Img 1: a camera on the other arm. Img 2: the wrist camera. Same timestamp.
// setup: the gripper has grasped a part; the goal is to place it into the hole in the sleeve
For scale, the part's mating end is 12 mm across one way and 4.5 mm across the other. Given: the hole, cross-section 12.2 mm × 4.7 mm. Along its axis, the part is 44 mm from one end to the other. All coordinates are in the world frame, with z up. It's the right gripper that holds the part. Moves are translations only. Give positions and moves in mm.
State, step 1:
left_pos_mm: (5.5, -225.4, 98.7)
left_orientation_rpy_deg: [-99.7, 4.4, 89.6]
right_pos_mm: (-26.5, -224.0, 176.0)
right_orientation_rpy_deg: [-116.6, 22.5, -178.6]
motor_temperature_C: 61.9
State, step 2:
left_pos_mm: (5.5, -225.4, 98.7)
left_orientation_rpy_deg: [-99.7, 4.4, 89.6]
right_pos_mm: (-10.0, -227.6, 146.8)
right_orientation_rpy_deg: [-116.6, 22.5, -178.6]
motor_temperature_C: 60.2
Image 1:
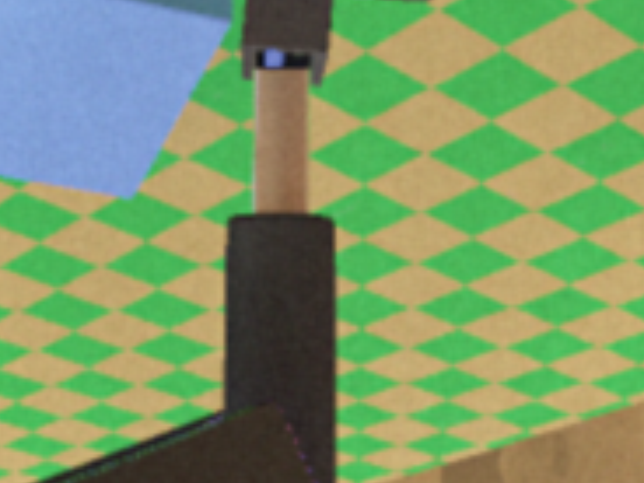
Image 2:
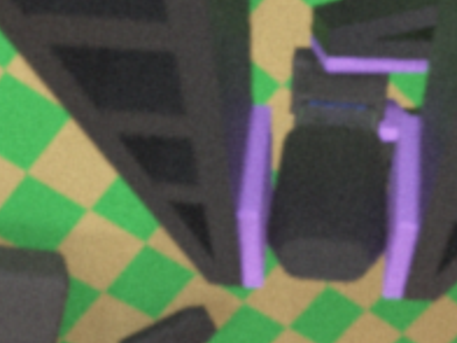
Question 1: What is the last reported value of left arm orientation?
[-99.7, 4.4, 89.6]
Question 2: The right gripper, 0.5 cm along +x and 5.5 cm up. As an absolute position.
(-5.0, -227.6, 201.8)
